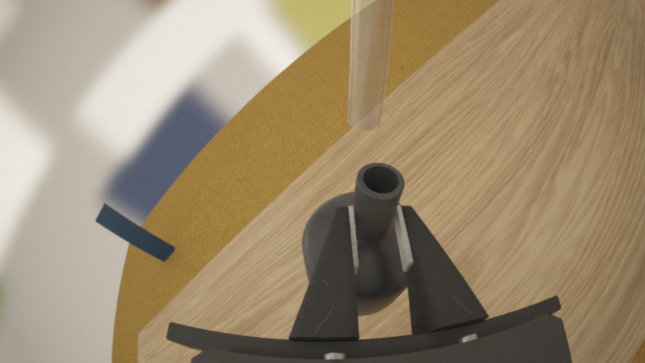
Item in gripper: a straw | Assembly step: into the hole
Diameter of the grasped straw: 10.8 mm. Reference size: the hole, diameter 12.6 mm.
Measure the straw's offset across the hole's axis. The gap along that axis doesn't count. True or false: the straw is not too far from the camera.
False
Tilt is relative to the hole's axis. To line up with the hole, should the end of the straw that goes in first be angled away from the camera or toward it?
away
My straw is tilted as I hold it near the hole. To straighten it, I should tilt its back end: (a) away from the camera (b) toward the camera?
b
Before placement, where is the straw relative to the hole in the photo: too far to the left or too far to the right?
It's too far to the left.
